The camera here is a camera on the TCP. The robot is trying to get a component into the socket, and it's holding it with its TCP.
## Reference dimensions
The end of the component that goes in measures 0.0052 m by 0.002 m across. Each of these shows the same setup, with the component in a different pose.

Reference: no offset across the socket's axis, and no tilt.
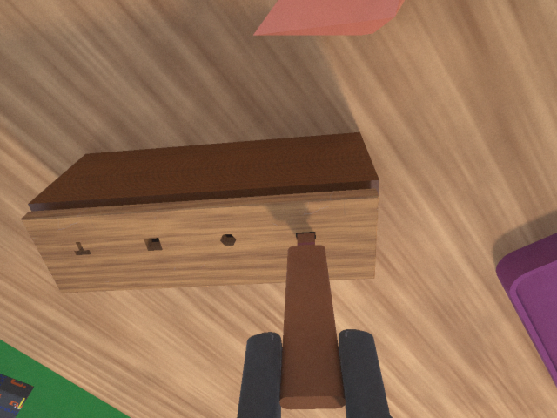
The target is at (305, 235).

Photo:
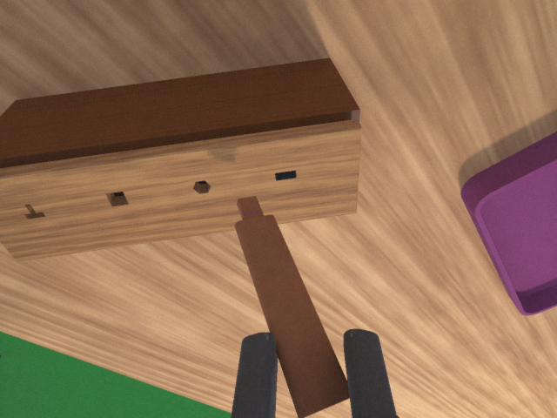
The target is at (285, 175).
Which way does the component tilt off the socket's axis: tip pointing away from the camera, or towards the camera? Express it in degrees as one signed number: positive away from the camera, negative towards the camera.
-18

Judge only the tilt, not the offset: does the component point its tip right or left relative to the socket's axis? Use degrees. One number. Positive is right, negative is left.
-13
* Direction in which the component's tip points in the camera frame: [-0.35, -0.80, 0.49]

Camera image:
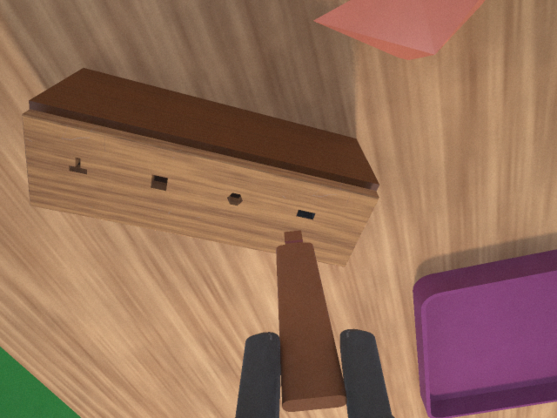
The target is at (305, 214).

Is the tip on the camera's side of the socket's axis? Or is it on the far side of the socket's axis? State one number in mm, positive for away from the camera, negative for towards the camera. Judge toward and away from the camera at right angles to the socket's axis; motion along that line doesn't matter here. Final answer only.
-2.4

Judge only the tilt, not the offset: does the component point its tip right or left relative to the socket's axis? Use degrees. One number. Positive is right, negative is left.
-1
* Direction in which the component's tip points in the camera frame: [-0.05, -0.55, 0.83]

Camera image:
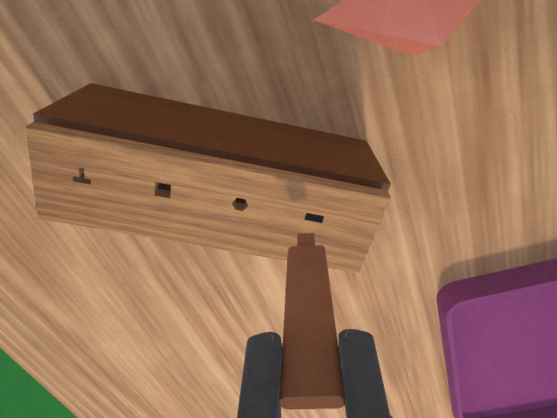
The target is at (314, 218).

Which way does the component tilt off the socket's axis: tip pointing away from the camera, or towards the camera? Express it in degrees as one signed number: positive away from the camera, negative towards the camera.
-1

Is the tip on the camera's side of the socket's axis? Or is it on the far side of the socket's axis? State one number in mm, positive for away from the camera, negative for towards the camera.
0.9

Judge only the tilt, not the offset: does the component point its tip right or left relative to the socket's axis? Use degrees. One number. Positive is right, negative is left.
2
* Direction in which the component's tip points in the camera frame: [0.04, -0.53, 0.85]

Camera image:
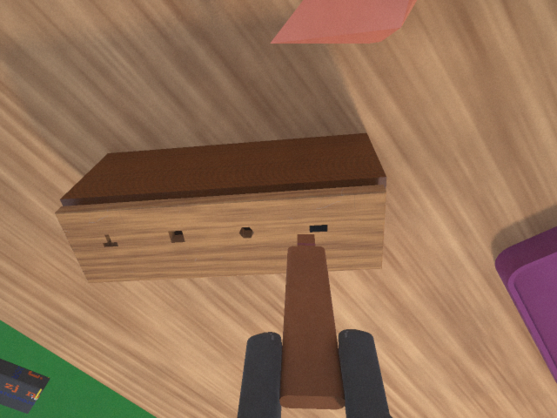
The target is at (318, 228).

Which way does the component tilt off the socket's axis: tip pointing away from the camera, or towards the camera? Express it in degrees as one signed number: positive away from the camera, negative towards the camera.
0

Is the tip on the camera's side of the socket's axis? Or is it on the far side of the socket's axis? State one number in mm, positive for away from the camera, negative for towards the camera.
-3.7

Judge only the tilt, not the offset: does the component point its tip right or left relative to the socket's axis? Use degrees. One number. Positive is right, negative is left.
0
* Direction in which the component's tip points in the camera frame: [0.04, -0.52, 0.85]

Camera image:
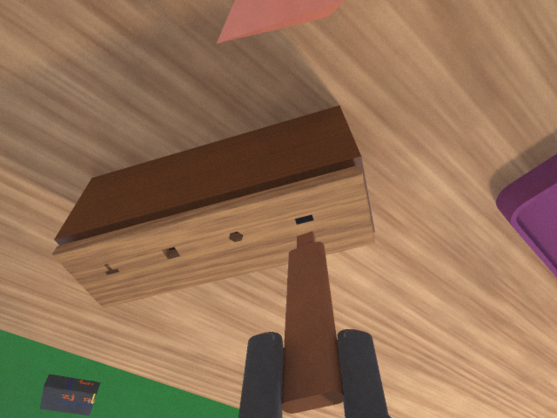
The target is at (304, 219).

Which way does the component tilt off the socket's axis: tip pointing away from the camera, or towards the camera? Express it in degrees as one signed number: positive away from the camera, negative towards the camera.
7

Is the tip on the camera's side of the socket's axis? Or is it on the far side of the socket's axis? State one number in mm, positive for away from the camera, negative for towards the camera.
-2.8

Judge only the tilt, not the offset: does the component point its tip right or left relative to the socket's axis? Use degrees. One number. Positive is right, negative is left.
4
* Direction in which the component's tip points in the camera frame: [0.04, -0.53, 0.85]

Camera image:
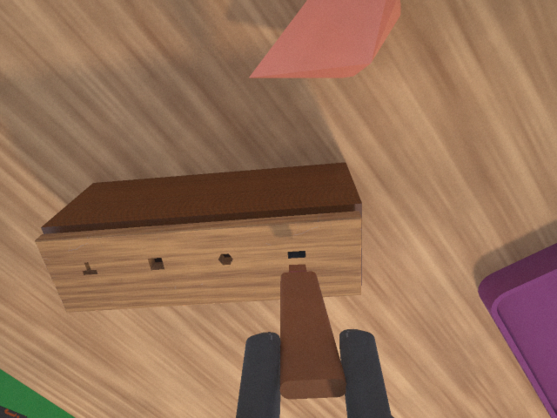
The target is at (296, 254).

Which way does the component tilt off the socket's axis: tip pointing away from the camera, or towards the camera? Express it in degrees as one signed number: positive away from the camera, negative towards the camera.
11

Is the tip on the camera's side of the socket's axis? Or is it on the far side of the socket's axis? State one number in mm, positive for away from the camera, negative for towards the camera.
-0.1

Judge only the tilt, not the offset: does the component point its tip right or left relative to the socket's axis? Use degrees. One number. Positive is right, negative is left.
-2
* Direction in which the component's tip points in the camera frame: [-0.01, -0.27, 0.96]

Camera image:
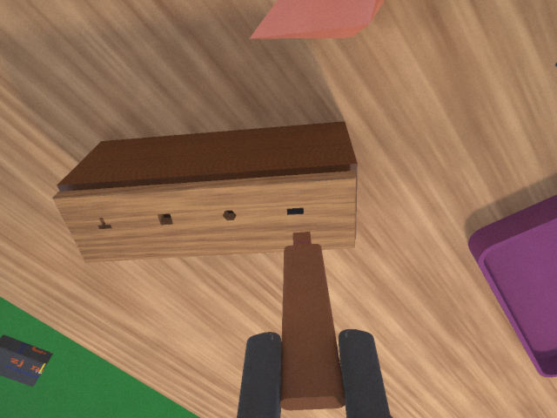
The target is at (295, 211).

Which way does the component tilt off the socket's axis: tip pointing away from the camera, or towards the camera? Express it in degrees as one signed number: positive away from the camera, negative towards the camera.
2

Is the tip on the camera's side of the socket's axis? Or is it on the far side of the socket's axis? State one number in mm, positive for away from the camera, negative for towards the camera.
-5.9

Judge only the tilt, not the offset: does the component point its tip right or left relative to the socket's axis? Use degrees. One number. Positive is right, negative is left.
-1
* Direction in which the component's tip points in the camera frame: [0.01, -0.54, 0.84]
